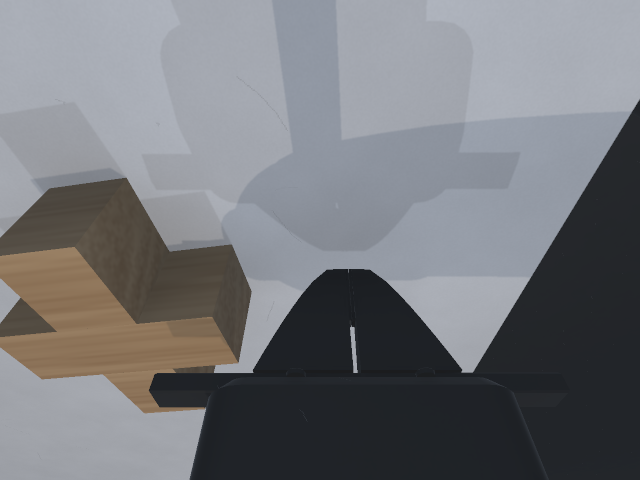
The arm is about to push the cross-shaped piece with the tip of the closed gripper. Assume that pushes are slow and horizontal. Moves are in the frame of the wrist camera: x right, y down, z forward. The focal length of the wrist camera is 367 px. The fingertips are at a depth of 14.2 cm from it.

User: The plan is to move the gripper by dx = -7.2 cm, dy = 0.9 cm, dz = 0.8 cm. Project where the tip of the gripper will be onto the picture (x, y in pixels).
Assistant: (169, 292)

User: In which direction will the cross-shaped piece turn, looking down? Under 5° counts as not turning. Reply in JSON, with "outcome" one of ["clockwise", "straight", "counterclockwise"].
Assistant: {"outcome": "straight"}

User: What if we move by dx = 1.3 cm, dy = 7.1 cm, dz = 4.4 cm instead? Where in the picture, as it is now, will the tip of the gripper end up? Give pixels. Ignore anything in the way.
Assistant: (366, 403)

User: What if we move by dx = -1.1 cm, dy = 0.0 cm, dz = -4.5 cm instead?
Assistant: (320, 287)
